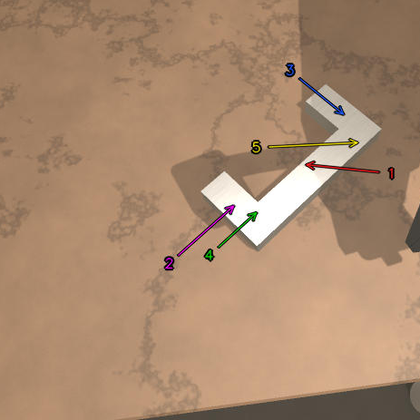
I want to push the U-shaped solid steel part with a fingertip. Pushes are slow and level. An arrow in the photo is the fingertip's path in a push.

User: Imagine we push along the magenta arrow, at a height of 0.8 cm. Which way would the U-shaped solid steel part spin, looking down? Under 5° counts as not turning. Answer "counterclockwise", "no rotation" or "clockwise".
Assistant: no rotation
